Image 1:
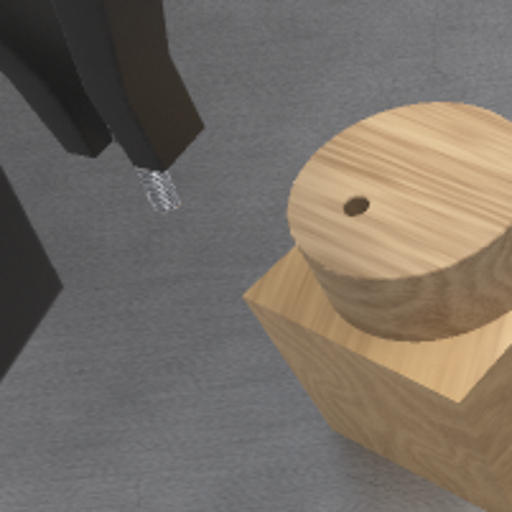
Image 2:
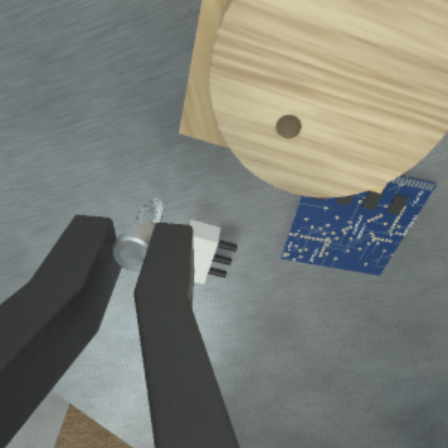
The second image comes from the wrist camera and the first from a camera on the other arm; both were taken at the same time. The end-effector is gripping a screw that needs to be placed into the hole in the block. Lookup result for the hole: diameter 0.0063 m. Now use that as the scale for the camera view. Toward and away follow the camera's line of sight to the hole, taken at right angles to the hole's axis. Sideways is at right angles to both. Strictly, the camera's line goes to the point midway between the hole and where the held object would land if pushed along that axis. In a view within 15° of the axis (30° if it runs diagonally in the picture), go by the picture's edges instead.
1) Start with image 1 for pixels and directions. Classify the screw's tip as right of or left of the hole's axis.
Left
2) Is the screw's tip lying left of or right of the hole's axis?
Left
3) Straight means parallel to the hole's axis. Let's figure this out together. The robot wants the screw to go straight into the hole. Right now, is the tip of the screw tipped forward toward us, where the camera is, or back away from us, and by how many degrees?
Forward toward us, 7 degrees.
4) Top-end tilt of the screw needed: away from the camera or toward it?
The top end needs tilting 7° toward the camera.
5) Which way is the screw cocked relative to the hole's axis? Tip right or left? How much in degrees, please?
Left, 9 degrees
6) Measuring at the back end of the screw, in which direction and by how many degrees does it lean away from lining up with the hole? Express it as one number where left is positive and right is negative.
-9°
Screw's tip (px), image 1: (167, 205)
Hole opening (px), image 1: (355, 205)
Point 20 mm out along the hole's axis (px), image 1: (323, 142)
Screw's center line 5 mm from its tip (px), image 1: (159, 187)
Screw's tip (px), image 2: (154, 208)
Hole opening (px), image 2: (288, 127)
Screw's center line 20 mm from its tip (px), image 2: (135, 248)
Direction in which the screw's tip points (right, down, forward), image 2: [0.03, -0.62, 0.79]
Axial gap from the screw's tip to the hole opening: 11.3 mm
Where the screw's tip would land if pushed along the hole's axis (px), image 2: (162, 182)
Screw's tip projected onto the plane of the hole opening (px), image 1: (190, 239)
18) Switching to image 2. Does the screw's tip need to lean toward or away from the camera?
It needs to lean toward the camera.
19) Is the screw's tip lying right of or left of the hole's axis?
Left
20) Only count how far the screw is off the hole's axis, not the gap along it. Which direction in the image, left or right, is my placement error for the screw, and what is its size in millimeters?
Left, 30.0 mm
